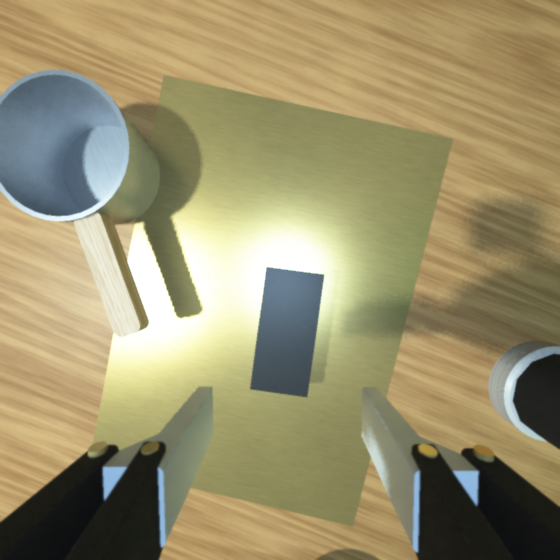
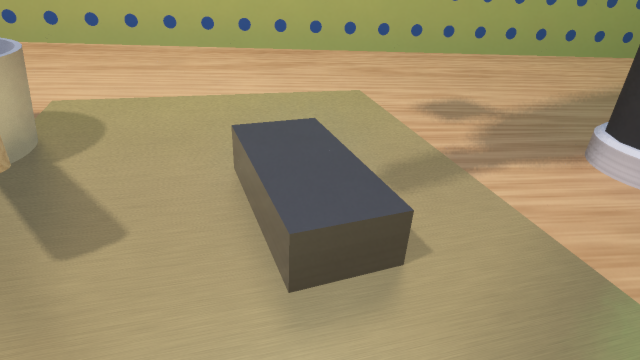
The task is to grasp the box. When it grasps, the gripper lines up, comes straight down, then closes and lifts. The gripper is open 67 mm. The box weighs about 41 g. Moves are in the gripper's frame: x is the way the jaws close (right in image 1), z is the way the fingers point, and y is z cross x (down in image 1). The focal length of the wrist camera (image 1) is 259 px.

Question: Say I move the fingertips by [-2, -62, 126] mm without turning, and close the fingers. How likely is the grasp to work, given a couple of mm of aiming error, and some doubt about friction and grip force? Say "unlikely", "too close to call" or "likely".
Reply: too close to call

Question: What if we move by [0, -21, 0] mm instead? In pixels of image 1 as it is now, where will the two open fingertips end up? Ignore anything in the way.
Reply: [212, 365] and [362, 365]

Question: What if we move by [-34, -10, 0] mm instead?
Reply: [139, 389] and [286, 389]
